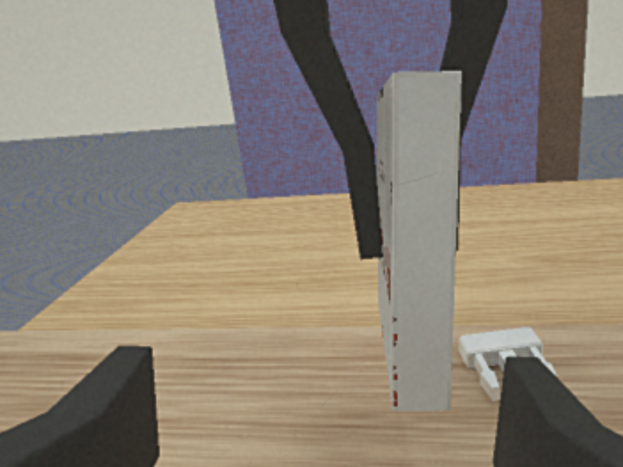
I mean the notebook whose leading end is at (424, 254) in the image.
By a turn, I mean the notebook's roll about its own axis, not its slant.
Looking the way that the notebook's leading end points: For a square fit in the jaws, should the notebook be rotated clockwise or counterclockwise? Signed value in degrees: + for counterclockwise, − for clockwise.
-5
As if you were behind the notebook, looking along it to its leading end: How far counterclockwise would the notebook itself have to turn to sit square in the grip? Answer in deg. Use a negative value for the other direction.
-5
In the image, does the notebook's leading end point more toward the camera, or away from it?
toward
